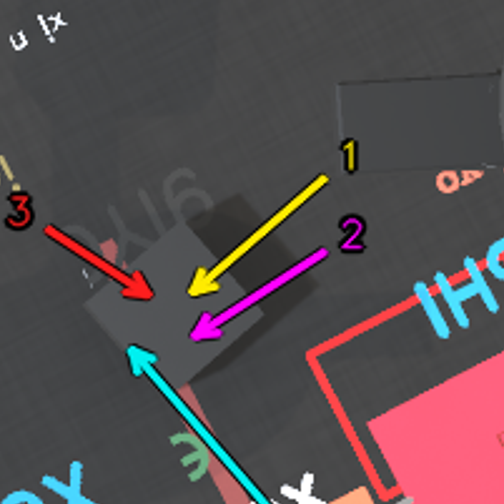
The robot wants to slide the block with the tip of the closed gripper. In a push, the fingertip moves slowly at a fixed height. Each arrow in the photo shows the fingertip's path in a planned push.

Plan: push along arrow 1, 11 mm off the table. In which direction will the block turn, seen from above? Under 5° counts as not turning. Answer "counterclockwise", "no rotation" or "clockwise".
no rotation
